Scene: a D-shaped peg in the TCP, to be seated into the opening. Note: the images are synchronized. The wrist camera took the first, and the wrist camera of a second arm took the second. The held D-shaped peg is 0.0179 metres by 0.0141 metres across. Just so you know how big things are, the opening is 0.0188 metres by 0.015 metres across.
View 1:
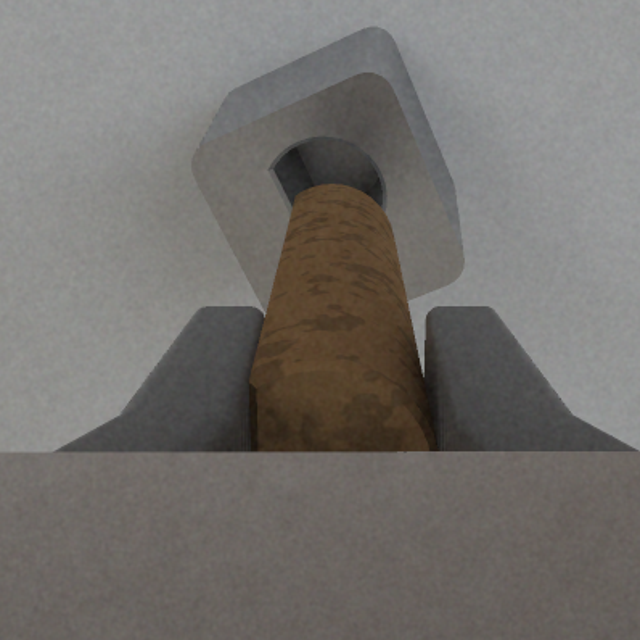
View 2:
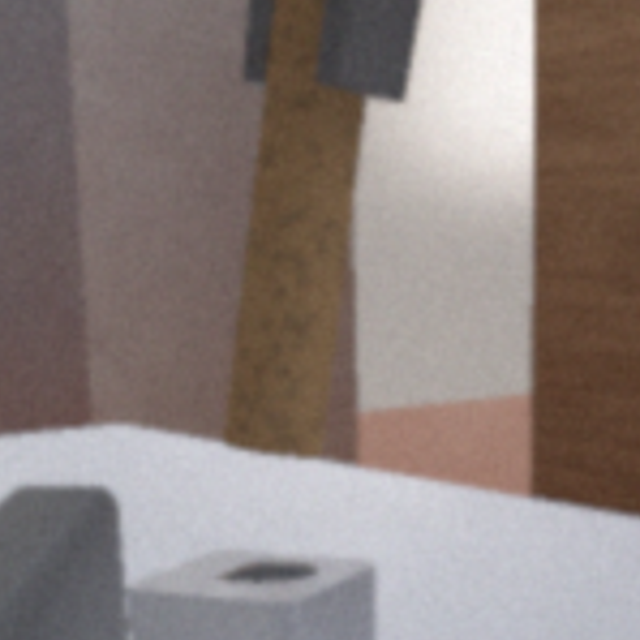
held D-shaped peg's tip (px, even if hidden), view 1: (332, 246)
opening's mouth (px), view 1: (324, 198)
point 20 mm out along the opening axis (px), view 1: (315, 244)
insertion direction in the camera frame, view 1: [0.05, -0.50, 0.87]
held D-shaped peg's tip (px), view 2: (271, 451)
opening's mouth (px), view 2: (264, 571)
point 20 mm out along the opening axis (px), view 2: (260, 464)
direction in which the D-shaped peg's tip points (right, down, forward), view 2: [-0.15, 0.97, 0.18]
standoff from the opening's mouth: 22.5 mm
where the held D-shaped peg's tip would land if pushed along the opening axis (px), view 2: (275, 572)
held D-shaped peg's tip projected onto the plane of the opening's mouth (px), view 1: (339, 195)

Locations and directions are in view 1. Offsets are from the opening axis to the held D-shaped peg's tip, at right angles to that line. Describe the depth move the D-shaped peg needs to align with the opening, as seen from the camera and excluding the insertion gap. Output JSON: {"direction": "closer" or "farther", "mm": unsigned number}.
{"direction": "farther", "mm": 1.0}

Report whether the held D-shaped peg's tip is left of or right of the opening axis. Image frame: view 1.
right

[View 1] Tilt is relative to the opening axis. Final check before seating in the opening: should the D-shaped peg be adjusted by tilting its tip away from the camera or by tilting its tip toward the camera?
It should be adjusted by tilting its tip 10° toward the camera.

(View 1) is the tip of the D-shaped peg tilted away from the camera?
yes

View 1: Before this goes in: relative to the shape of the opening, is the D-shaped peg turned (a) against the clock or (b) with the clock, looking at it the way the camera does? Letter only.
b

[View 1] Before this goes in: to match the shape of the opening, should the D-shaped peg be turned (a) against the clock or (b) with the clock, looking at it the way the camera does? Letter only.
a

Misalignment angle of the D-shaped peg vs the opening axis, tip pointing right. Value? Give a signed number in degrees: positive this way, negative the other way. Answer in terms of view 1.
-1

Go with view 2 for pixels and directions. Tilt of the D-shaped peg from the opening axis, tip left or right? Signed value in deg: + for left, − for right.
9

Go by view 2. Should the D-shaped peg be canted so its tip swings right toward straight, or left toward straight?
Right

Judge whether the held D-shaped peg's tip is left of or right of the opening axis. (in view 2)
right

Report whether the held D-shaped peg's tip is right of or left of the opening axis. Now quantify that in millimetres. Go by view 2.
right, 2.0 mm
